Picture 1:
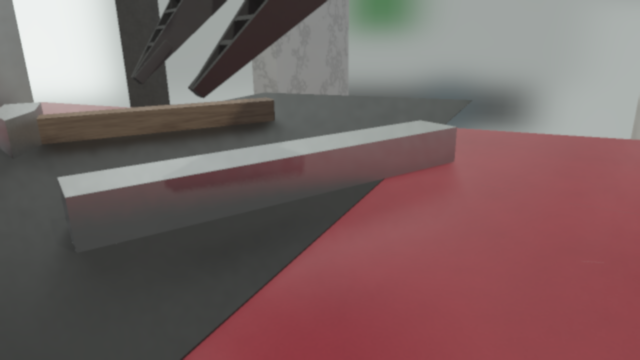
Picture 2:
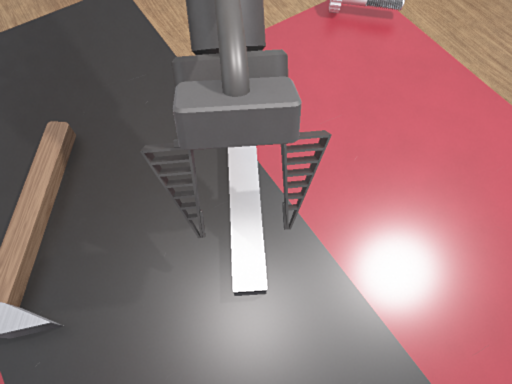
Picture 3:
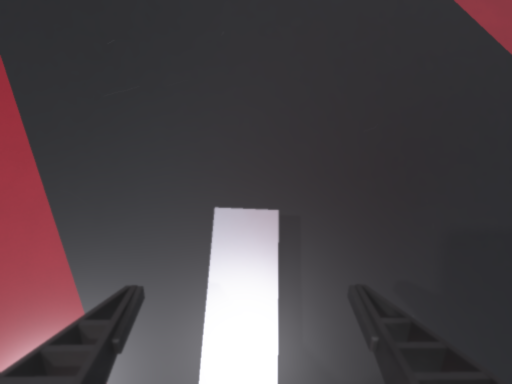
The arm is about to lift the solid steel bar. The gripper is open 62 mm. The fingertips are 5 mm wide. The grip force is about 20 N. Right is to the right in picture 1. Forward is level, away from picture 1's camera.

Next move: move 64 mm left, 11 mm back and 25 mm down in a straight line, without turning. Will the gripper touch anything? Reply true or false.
false
